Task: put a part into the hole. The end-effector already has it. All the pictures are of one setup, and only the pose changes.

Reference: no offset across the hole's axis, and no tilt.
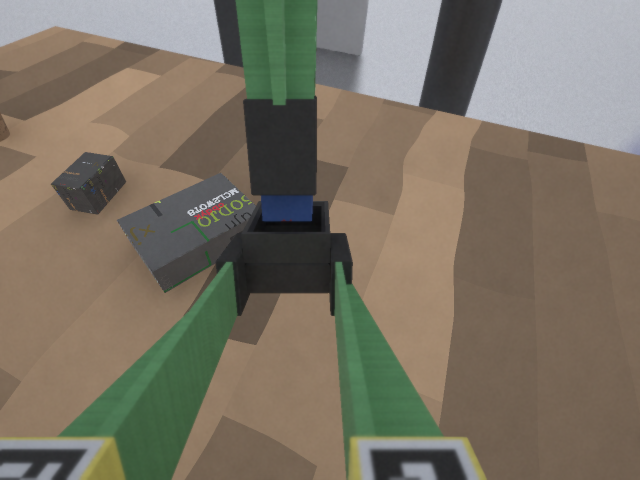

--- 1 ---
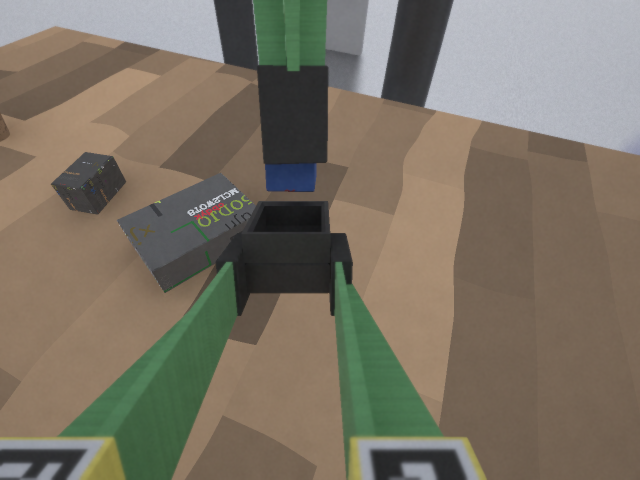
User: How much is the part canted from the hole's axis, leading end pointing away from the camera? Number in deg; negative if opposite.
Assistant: -1
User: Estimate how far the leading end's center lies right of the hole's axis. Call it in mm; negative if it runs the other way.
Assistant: 1.9
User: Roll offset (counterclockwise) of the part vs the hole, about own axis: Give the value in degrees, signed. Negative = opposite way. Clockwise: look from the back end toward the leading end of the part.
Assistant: -1
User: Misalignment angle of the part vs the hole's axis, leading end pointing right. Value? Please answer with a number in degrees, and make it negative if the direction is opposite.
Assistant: -1
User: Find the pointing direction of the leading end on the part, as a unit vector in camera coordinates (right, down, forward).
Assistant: [-0.01, 0.91, 0.41]

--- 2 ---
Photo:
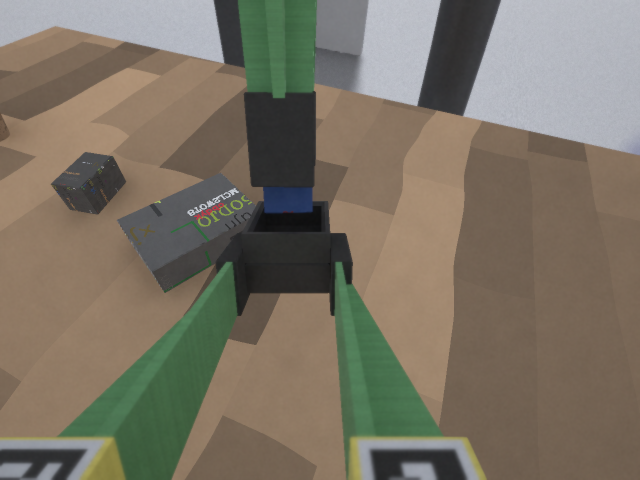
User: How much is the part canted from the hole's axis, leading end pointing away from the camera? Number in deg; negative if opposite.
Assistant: 0
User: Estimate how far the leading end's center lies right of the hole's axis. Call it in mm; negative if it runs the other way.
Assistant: -0.4
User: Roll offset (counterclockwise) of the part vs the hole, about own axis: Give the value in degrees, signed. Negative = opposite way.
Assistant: 5
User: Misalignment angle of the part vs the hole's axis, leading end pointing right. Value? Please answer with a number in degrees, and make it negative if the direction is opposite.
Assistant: 0
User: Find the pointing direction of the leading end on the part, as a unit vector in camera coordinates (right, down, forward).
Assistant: [-0.01, 0.91, 0.42]

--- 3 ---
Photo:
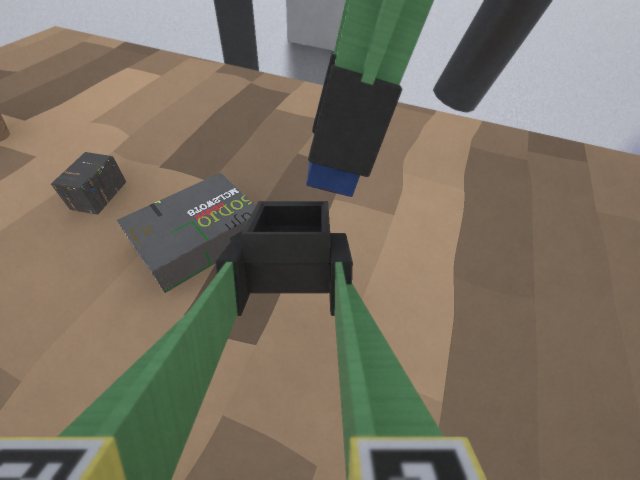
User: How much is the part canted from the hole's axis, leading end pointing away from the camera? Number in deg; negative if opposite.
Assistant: 11
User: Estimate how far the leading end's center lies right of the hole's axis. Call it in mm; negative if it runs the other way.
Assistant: 17.0
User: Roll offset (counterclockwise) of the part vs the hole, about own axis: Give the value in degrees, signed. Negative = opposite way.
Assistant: 0
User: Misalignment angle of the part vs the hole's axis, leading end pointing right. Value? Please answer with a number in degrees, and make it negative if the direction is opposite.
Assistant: -15
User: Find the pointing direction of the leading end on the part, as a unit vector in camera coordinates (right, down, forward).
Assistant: [-0.26, 0.79, 0.56]

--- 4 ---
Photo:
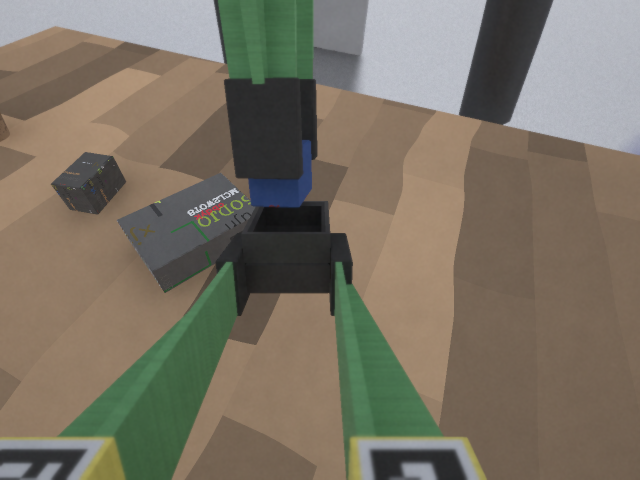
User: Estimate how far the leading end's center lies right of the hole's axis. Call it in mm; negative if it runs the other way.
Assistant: -2.3
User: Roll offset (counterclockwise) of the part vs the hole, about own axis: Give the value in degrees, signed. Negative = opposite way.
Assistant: -10
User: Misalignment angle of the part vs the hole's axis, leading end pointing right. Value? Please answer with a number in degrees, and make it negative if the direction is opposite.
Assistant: 1
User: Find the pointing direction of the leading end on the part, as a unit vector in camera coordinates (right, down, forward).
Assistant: [0.02, 0.91, 0.42]

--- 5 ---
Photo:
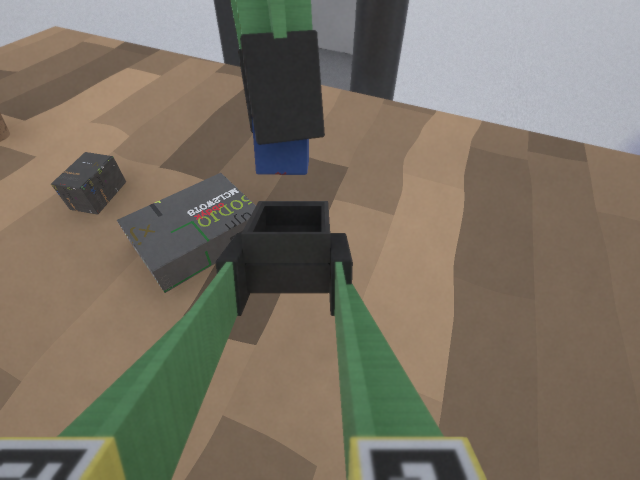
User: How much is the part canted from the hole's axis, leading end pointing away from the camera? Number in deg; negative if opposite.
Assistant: 0
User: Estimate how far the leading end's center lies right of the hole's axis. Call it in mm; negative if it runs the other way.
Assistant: -1.4
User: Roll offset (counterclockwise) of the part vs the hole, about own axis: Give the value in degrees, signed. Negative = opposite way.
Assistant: 0
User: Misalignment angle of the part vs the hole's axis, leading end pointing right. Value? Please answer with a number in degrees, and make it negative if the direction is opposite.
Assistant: 0
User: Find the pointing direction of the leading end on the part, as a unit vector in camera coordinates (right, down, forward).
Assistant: [0.00, 0.91, 0.42]

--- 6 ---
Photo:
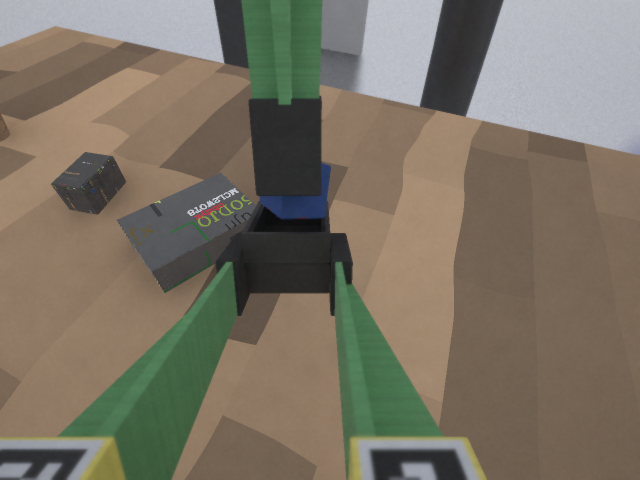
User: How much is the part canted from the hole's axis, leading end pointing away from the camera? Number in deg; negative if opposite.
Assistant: -5
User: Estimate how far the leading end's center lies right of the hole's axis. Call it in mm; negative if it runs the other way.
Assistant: 0.2
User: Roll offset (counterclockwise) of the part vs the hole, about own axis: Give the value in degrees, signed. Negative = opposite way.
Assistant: 27
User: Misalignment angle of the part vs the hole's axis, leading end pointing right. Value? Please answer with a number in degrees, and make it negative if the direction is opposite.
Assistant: -8
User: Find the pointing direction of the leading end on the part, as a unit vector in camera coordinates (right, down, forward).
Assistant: [-0.12, 0.94, 0.32]

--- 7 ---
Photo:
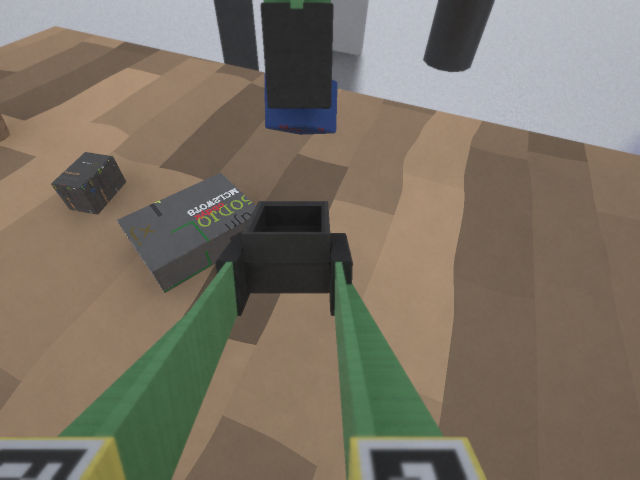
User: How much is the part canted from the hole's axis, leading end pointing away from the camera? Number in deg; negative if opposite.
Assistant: -13
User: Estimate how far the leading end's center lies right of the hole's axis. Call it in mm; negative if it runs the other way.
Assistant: 6.1
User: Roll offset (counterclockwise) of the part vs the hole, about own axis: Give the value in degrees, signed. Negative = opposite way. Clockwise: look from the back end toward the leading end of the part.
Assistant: -31
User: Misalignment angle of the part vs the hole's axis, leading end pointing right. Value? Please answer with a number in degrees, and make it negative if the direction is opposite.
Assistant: -2
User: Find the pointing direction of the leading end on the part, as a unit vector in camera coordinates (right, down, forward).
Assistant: [-0.02, 0.98, 0.20]
